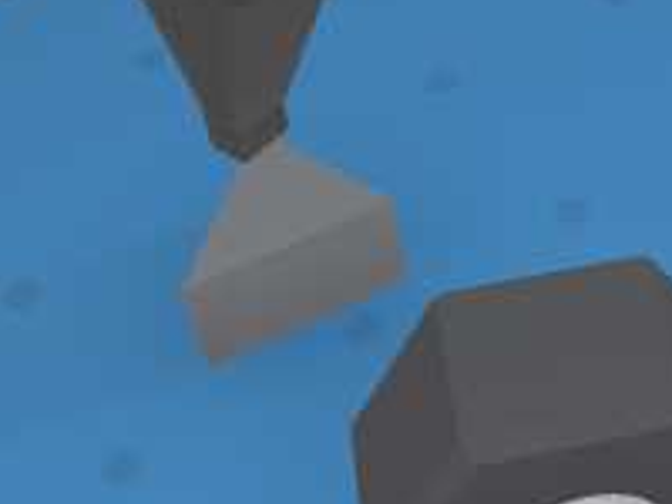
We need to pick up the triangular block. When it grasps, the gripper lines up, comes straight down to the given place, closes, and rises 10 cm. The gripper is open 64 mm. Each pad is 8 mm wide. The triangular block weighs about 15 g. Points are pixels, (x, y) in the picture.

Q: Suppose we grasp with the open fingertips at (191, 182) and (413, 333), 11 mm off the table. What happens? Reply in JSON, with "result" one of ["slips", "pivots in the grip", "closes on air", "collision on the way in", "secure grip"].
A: {"result": "secure grip"}
